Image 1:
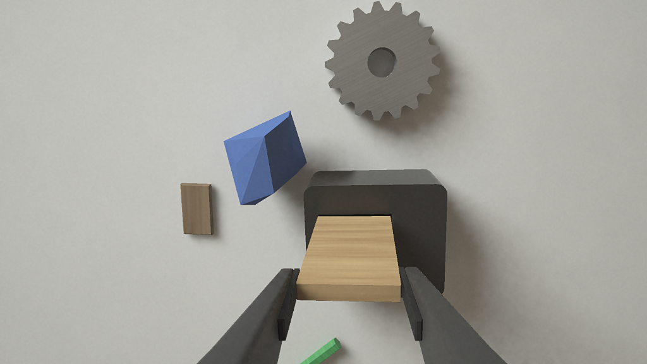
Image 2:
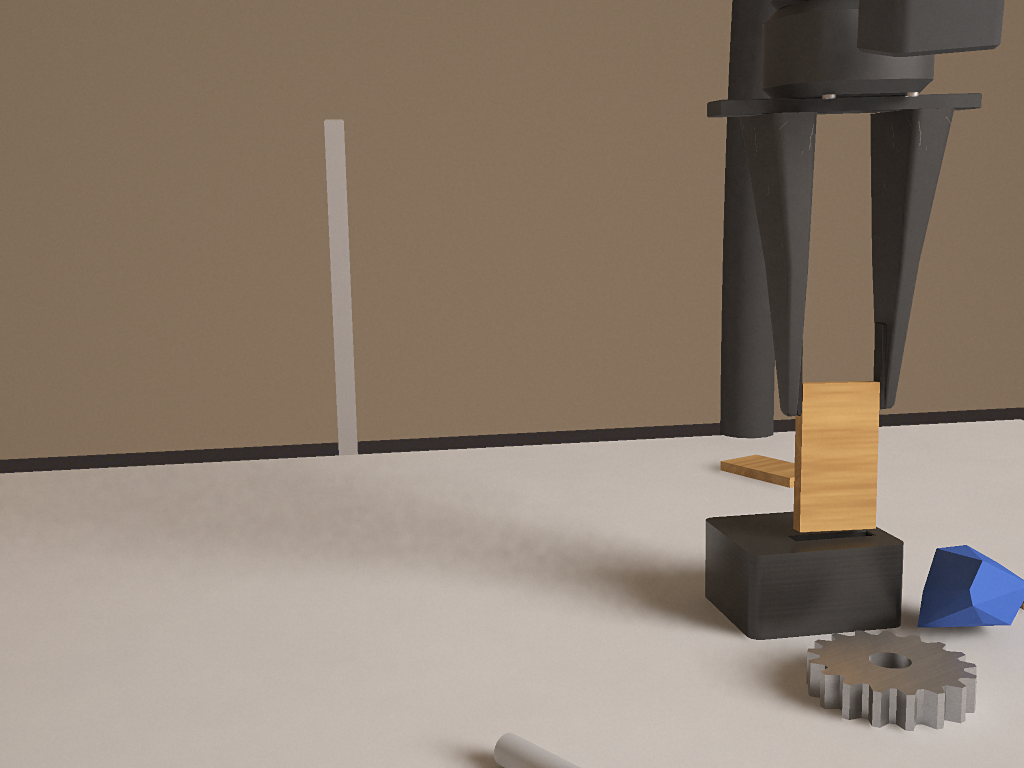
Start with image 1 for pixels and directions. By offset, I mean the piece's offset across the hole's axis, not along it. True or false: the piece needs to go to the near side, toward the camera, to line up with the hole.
False
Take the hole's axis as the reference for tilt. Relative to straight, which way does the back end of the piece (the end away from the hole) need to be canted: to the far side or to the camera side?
Camera side
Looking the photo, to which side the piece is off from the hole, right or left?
Left
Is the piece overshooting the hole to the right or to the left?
left
